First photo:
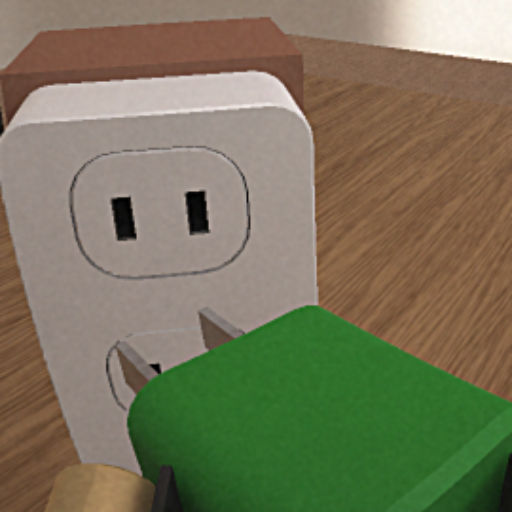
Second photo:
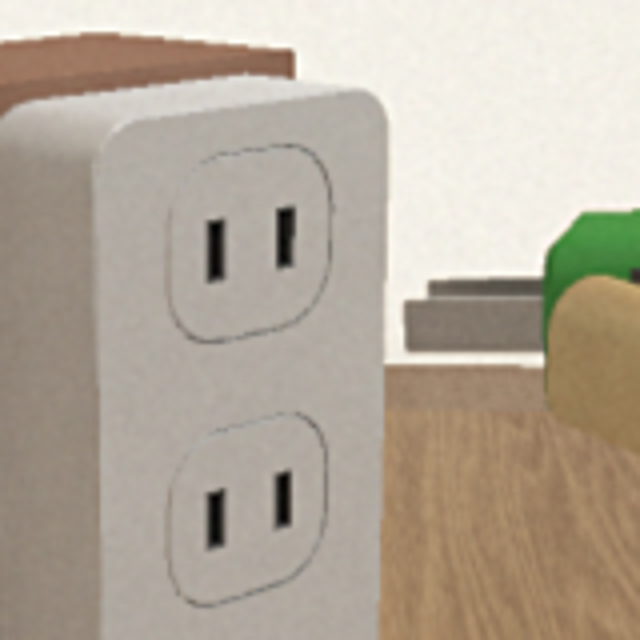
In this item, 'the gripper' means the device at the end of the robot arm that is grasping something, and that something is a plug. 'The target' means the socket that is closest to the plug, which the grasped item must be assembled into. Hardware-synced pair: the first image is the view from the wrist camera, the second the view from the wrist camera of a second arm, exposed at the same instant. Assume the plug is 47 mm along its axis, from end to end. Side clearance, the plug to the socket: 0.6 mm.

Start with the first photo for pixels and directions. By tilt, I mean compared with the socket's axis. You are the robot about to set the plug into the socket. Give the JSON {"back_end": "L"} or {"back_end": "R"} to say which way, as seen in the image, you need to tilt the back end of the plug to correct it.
{"back_end": "L"}
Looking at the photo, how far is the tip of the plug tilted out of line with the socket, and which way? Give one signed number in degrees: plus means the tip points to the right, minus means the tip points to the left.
-27°
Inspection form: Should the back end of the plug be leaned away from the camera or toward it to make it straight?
The back end should be leaned 8° away from the camera.
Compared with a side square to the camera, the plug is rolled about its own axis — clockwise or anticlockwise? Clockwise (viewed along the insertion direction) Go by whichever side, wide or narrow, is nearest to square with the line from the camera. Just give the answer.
clockwise
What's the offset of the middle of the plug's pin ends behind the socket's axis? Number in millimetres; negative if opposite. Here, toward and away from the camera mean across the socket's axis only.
4.7
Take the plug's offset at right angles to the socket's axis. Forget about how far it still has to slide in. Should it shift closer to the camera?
Yes
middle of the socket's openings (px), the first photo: (160, 216)
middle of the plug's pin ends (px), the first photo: (165, 343)
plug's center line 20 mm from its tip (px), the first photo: (252, 418)
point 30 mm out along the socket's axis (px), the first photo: (164, 321)
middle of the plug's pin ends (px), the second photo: (416, 314)
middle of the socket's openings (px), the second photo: (251, 244)
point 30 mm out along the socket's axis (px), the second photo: (428, 277)
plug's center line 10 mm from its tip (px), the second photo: (498, 314)
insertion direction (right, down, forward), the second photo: [-0.65, -0.21, 0.73]
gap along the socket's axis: 28.6 mm
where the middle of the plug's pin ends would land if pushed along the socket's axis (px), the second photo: (248, 280)
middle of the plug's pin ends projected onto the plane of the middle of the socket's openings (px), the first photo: (160, 240)
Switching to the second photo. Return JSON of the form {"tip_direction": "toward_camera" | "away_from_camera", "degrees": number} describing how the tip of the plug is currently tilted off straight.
{"tip_direction": "toward_camera", "degrees": 26}
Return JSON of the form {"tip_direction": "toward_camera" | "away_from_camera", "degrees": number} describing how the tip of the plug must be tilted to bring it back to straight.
{"tip_direction": "away_from_camera", "degrees": 26}
